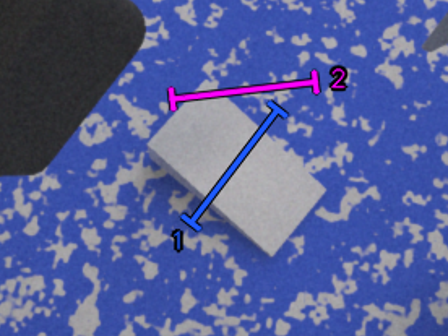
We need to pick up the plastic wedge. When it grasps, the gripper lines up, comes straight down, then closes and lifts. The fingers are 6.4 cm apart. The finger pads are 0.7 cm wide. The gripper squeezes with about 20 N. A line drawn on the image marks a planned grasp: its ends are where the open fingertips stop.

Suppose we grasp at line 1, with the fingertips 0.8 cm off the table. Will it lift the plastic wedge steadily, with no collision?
Yes
